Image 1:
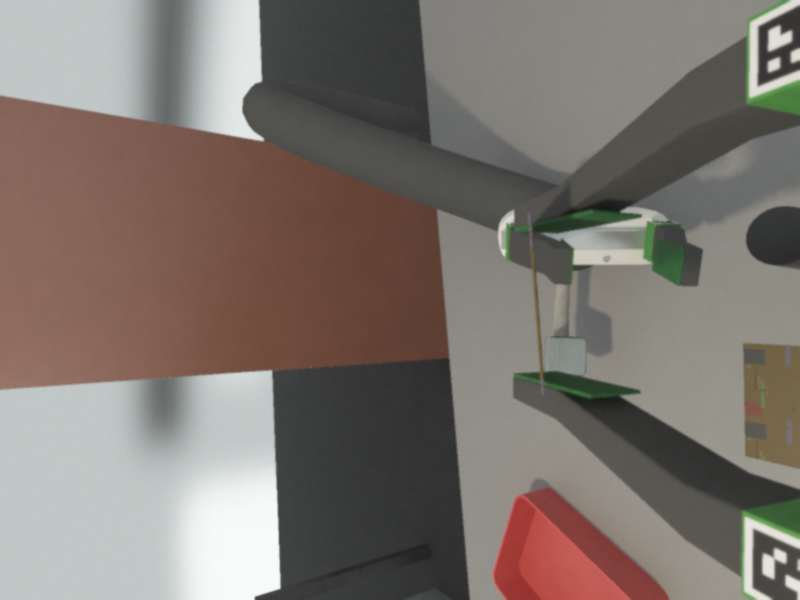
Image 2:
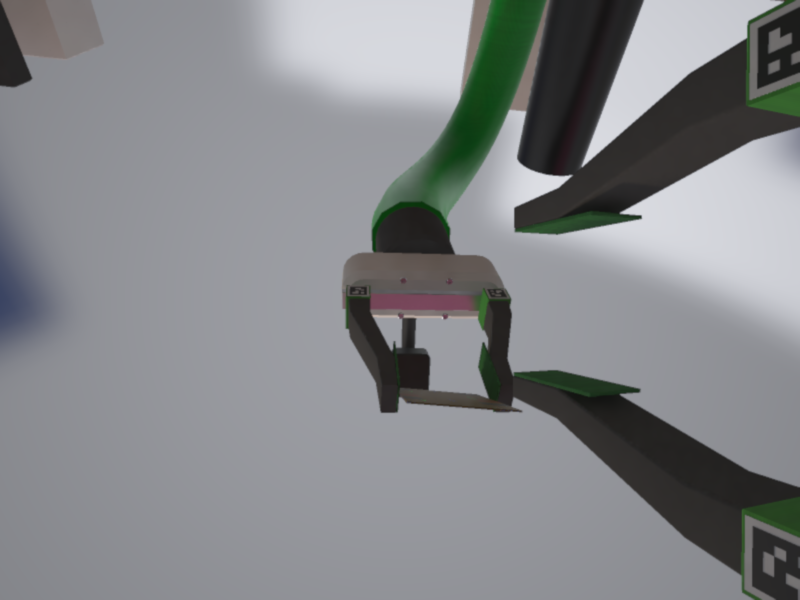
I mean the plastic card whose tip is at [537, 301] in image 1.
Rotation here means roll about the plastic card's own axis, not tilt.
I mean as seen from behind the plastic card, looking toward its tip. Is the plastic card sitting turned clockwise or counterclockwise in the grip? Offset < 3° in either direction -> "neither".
counterclockwise
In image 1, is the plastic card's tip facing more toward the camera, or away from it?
away
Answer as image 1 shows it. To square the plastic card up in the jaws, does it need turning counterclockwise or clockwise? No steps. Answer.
clockwise
